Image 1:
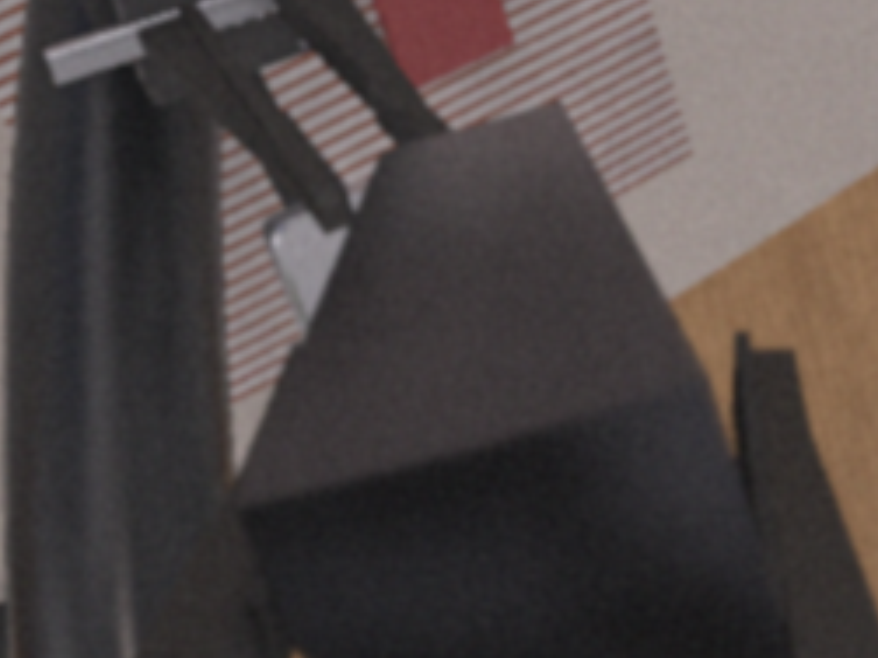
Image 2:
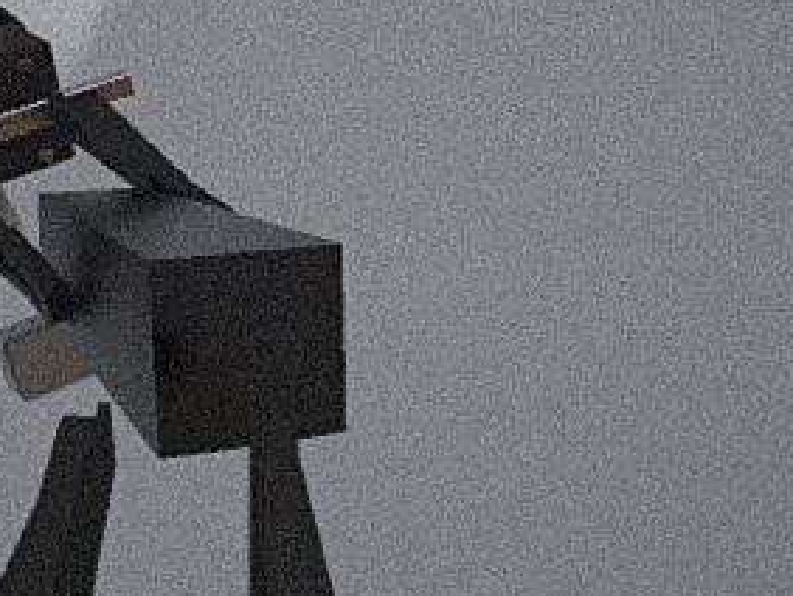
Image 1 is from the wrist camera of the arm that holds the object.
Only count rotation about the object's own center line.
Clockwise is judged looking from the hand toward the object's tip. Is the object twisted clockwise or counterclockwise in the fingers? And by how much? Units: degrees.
Counterclockwise, 16°
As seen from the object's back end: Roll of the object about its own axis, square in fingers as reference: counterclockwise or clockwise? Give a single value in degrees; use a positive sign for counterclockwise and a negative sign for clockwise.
16
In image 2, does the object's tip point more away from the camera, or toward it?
Toward
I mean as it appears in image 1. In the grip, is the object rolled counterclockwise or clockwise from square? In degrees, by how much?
Counterclockwise, 16°
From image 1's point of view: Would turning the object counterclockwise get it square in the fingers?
No
